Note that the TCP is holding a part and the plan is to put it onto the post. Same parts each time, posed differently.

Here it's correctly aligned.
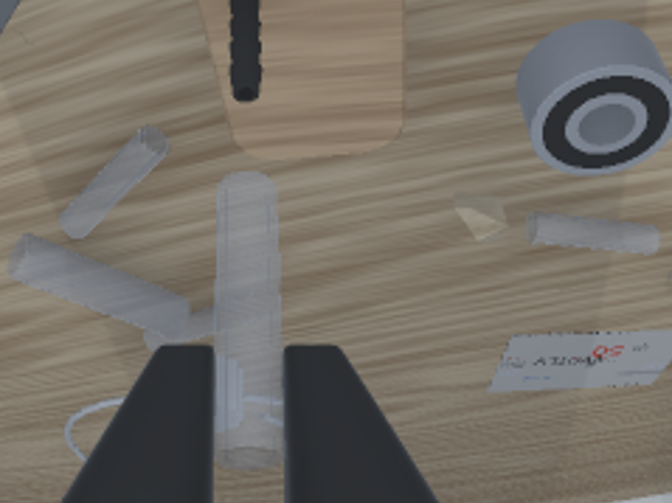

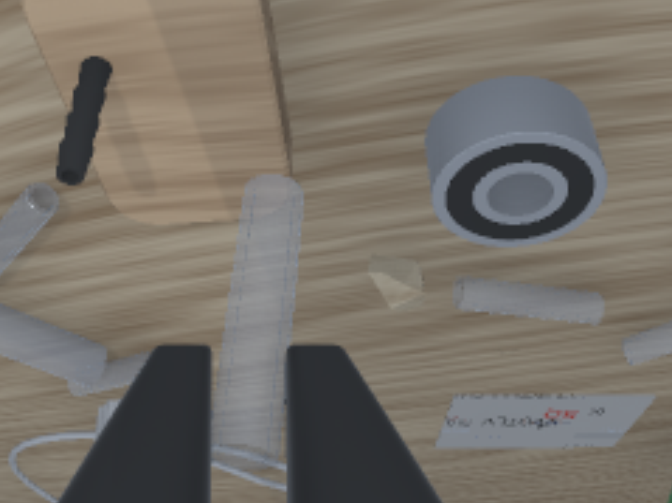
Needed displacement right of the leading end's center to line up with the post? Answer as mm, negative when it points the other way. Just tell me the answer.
-34.4
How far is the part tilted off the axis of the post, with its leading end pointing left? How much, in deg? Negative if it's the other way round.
-4
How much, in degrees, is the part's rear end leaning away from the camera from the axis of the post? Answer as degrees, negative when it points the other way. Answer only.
0
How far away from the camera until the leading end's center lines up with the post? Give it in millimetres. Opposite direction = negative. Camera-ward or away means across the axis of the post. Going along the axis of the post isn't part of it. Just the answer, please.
+5.3
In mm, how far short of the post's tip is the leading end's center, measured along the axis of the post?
2.3 mm

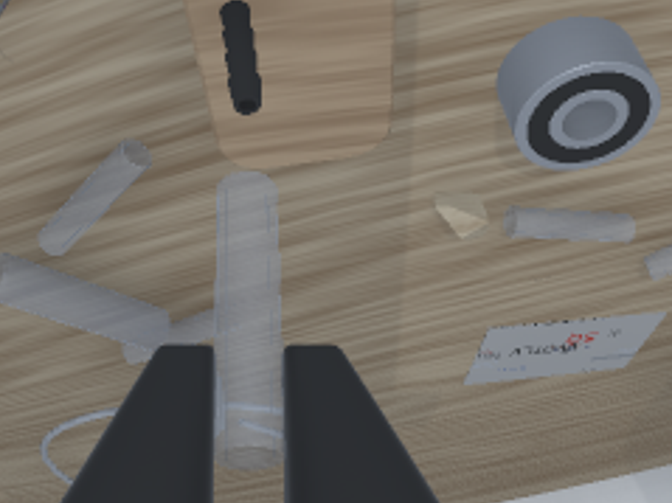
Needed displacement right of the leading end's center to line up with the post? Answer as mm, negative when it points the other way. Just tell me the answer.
+1.8
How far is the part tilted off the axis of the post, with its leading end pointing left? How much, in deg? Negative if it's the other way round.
-5
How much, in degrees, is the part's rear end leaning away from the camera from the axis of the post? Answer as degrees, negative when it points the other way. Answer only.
0
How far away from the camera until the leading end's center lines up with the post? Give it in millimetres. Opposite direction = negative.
-0.1
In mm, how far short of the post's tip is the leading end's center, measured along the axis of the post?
19.5 mm

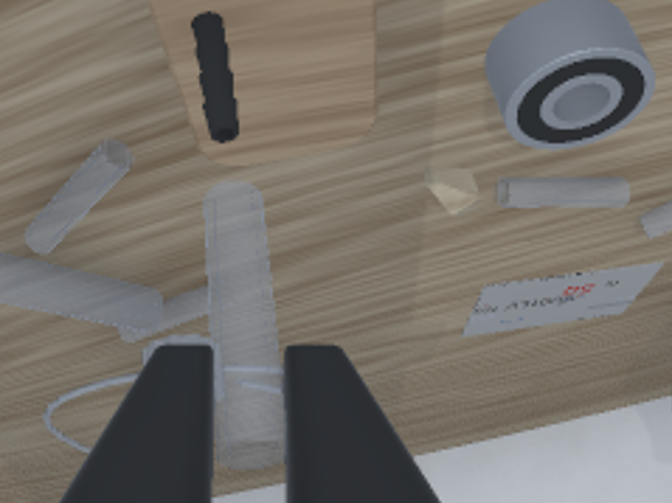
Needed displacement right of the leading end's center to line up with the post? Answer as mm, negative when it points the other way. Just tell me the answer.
+0.2
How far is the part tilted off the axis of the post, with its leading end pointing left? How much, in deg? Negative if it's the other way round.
-3
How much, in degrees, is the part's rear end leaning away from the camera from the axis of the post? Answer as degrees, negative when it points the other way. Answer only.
-11
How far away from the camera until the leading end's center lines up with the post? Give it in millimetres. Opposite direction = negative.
-2.2
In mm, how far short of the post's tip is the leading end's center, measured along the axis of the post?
12.3 mm

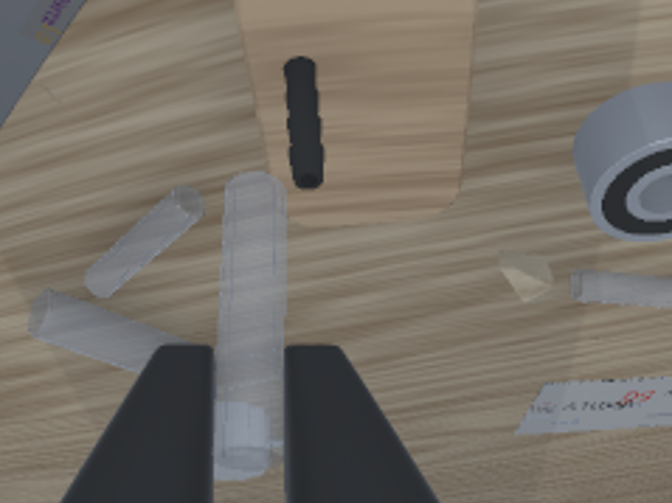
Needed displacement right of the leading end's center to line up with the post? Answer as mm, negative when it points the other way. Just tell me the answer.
+8.8
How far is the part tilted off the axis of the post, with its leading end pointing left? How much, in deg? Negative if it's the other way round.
-2
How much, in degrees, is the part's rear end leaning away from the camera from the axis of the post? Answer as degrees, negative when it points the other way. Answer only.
0
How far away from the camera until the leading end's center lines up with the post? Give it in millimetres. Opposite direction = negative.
-0.3
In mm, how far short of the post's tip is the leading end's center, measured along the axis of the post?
1.1 mm

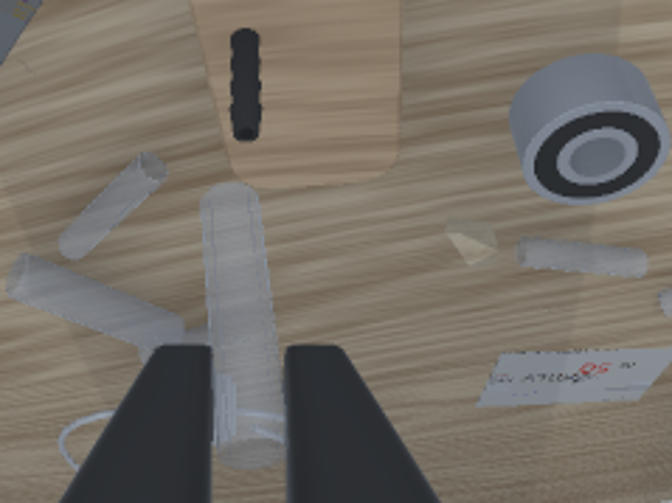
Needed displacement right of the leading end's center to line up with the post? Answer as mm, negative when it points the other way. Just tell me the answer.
+2.9
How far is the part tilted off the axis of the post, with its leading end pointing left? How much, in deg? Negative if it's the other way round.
+4
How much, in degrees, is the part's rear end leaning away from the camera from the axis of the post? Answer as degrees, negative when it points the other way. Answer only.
-5
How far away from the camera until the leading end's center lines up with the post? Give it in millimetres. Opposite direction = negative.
+4.2
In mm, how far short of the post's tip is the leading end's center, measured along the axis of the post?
19.8 mm

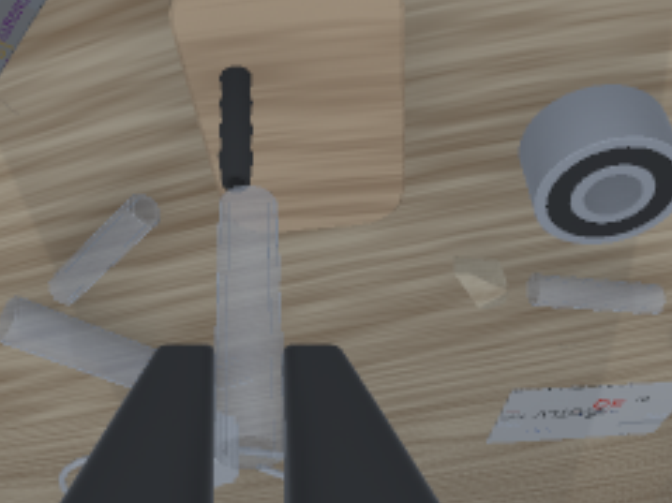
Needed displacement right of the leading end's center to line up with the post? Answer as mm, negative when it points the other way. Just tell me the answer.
-2.1
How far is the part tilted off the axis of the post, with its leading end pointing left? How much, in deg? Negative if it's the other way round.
0
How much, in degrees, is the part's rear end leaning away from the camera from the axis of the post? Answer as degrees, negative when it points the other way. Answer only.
-6
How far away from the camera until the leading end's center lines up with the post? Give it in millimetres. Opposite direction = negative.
+0.3
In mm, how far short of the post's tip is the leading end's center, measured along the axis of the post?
5.2 mm

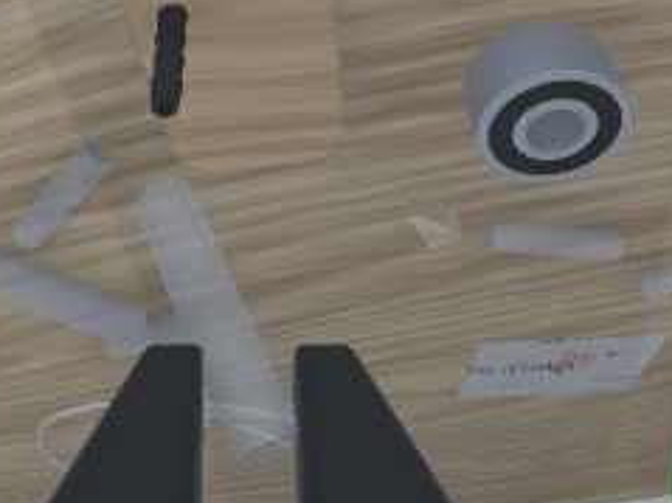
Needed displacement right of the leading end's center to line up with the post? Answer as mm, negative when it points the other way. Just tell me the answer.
-0.8
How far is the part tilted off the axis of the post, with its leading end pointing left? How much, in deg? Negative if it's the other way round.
+21
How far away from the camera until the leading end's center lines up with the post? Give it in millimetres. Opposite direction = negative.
+1.5
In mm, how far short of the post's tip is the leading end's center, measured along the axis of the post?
22.3 mm
